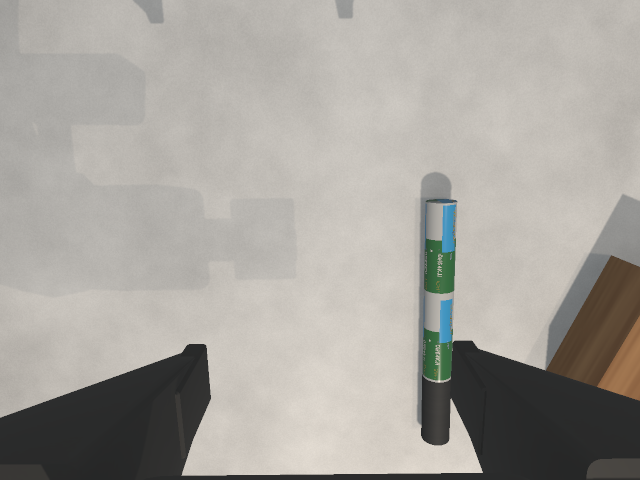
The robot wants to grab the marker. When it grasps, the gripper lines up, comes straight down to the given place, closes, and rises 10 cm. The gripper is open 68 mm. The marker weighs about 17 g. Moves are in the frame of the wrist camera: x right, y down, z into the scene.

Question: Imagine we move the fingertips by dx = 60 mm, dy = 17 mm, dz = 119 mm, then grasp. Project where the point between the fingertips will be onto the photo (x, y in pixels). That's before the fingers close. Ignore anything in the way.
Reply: [435, 338]

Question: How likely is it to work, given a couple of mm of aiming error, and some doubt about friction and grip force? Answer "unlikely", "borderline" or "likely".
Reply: borderline

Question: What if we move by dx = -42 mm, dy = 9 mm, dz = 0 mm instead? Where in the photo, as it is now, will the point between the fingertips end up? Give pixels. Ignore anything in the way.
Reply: [179, 403]

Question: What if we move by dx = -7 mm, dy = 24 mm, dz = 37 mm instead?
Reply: [308, 407]

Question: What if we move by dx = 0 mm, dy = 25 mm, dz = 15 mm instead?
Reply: [328, 435]

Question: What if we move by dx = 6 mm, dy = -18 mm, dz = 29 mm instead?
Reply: [344, 293]
